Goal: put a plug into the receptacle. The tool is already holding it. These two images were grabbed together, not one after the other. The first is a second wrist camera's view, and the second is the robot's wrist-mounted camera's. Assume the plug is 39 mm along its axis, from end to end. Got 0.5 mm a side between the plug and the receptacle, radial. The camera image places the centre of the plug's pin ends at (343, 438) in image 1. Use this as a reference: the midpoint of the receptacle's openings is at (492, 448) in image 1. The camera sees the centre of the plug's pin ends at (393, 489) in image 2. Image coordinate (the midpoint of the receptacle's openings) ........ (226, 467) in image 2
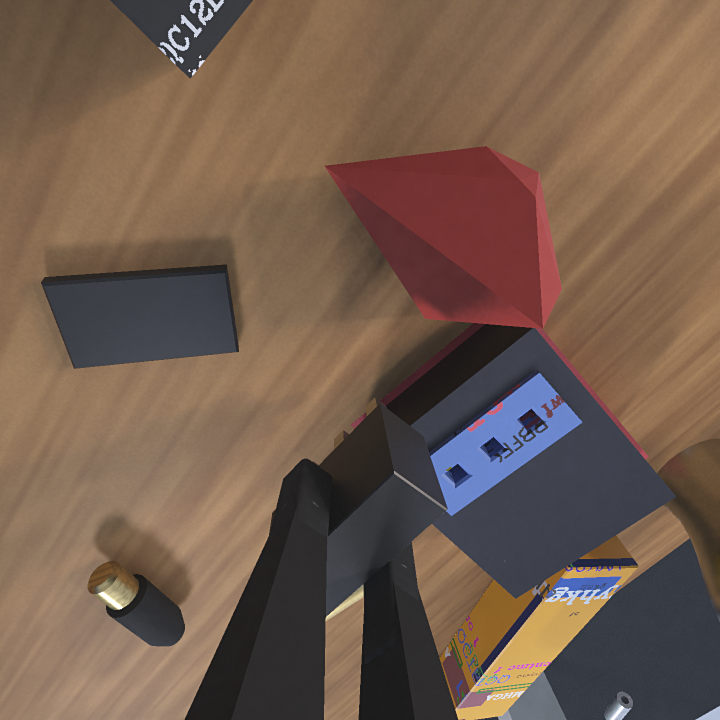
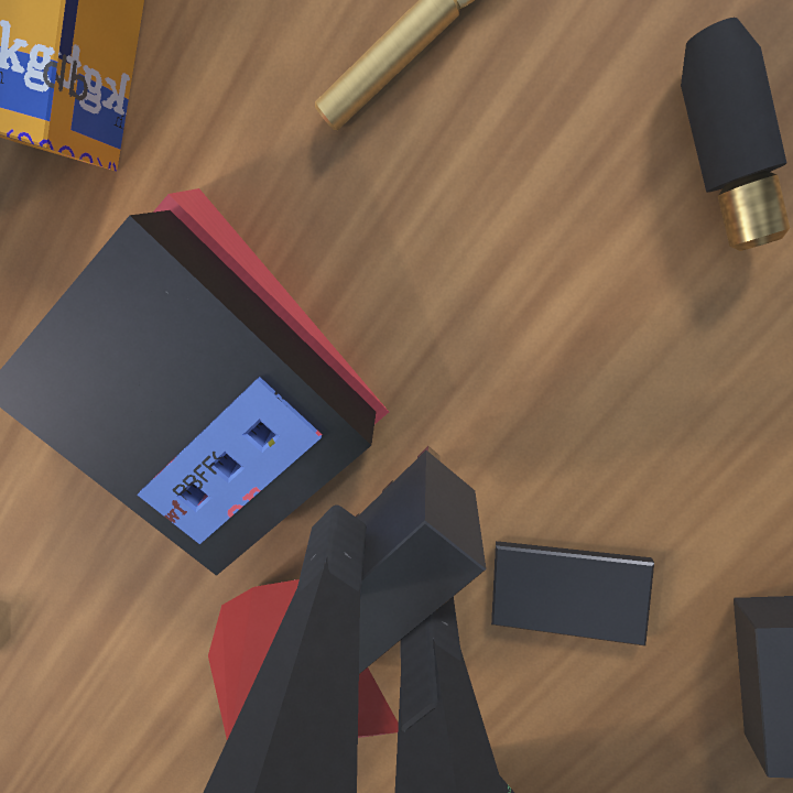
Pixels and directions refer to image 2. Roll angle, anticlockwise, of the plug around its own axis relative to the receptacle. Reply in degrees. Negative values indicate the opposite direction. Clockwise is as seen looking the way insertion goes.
5.6

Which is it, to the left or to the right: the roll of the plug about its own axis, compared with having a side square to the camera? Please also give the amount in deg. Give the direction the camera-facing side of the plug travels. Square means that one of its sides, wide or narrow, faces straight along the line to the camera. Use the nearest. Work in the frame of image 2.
right, 35.0 degrees

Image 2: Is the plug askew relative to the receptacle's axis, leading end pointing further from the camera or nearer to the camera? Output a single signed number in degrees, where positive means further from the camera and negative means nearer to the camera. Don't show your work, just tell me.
0.0

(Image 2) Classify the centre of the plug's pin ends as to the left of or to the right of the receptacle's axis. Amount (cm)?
right, 3.81 cm

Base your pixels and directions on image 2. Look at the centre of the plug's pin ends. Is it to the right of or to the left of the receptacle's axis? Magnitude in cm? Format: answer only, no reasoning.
right, 3.81 cm

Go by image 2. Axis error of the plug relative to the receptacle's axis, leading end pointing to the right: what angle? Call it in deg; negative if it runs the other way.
2.5

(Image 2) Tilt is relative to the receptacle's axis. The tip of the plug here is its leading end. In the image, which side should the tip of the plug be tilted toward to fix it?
Left
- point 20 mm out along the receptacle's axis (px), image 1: (516, 498)
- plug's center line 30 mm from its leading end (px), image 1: (348, 520)
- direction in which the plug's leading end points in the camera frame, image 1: [-0.06, -0.40, 0.92]
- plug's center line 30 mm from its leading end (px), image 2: (382, 576)
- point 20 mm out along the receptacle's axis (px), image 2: (195, 517)
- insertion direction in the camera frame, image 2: [0.02, -0.37, 0.93]
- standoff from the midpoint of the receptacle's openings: 0.15 cm
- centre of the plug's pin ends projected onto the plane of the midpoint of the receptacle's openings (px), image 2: (393, 486)
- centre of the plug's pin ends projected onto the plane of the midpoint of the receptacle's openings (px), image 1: (344, 435)

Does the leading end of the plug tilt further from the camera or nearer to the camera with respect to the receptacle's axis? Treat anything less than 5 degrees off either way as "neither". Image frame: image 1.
neither
